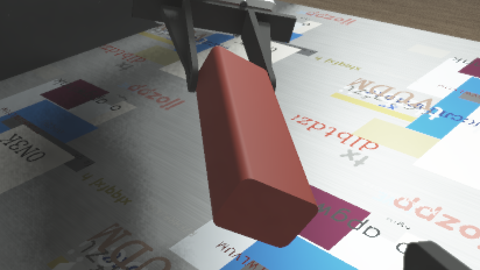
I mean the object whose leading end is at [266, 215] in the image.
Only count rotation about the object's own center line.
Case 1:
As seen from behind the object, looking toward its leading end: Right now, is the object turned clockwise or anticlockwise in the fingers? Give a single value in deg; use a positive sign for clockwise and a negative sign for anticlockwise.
-19
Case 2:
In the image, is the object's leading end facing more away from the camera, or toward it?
toward
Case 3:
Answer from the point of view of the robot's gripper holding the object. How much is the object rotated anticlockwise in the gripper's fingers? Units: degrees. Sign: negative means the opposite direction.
19
